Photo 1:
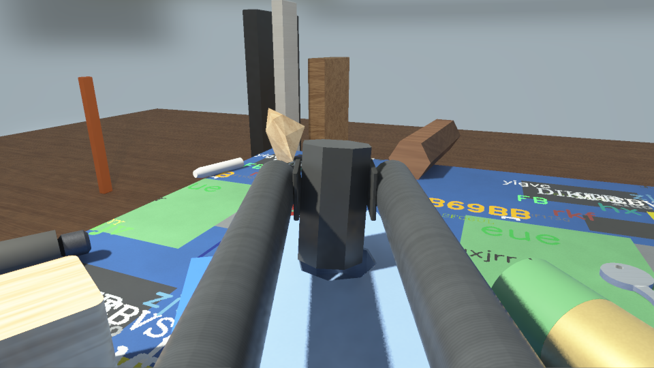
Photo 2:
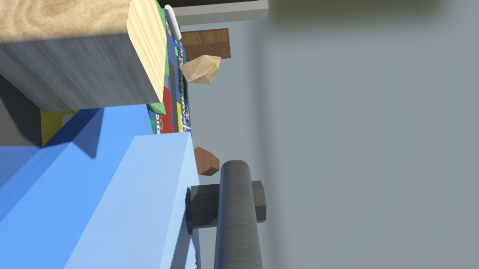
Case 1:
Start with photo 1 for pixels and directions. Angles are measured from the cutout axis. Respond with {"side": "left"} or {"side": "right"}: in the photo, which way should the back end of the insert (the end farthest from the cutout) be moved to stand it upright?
{"side": "left"}
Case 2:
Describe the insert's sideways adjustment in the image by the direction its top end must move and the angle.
Left, 3°
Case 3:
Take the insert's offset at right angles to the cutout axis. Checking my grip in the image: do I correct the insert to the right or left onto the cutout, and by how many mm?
Right, 2.3 mm
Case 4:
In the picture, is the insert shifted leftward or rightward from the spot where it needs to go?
It's shifted leftward.
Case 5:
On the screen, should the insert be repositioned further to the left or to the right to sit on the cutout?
It should be repositioned further to the right.
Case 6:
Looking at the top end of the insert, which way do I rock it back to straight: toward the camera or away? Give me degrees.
Toward the camera, 6°
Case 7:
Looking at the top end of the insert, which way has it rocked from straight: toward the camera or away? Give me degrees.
Away from the camera, 6°
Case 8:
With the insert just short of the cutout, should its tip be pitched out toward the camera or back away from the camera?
Back away from the camera
